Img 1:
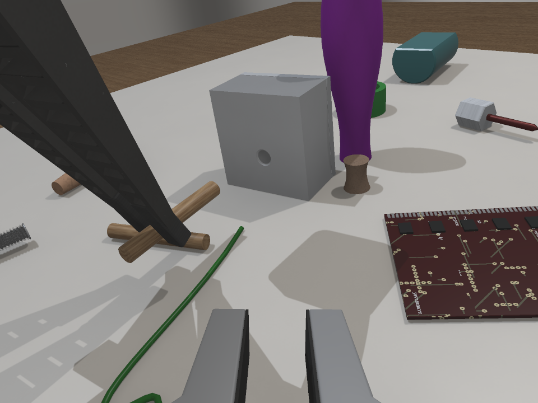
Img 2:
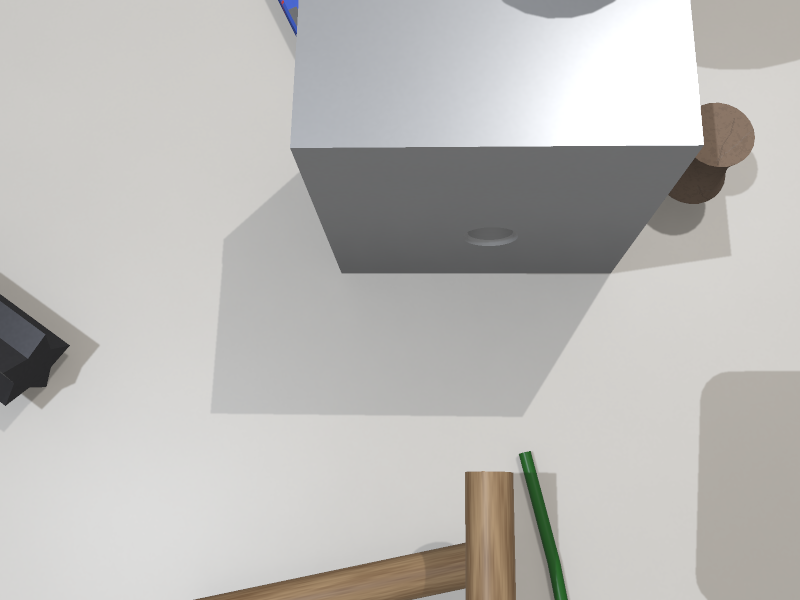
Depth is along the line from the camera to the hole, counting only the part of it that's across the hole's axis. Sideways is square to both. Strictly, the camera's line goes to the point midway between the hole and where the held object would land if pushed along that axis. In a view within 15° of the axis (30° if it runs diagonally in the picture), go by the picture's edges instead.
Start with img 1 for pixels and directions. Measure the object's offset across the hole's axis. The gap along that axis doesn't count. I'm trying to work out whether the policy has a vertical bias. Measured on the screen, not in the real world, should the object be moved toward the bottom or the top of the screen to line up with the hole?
Bottom
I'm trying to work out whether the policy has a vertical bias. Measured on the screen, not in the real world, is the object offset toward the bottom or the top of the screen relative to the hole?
Top
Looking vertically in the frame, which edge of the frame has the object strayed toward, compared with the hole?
The top edge
